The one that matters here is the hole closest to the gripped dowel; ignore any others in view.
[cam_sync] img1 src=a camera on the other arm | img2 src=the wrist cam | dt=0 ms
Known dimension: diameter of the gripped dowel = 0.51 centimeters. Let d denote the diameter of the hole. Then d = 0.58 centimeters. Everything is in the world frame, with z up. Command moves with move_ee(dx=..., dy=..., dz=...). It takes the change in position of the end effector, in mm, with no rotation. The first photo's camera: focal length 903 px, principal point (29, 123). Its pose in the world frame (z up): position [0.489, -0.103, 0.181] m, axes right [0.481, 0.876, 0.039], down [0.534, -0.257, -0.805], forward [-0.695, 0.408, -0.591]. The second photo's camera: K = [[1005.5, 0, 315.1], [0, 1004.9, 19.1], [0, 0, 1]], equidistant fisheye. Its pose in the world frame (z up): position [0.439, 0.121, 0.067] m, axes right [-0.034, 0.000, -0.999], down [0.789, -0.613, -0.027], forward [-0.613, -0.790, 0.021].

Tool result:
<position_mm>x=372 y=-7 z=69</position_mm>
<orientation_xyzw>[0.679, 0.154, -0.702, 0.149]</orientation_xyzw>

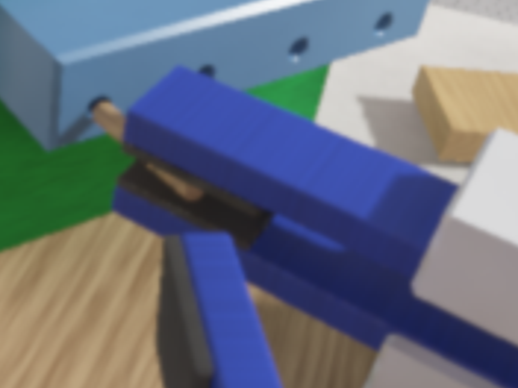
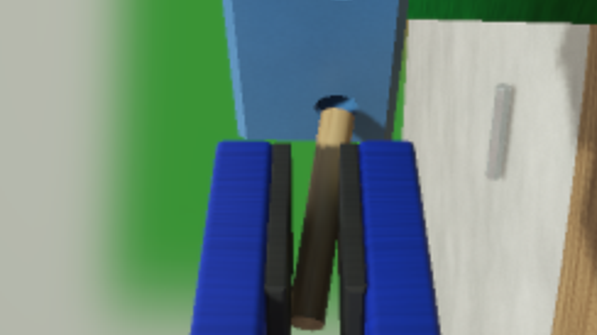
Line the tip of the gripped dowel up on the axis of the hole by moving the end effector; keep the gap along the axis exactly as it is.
move_ee(dx=0, dy=0, dz=0)
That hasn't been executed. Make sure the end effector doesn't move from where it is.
move_ee(dx=0, dy=0, dz=0)
